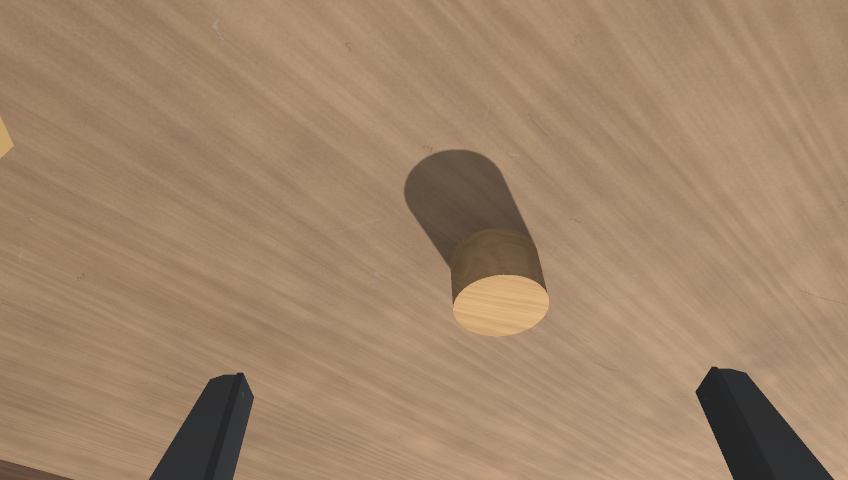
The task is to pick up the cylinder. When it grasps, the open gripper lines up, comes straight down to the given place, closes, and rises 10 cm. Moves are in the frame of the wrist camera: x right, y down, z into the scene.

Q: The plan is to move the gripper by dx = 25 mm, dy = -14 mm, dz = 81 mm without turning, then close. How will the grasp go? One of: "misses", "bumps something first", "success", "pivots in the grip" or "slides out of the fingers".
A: success

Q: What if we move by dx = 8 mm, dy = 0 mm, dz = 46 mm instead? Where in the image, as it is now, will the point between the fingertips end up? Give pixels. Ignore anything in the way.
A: (486, 338)

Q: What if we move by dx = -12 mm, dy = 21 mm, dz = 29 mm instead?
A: (417, 429)
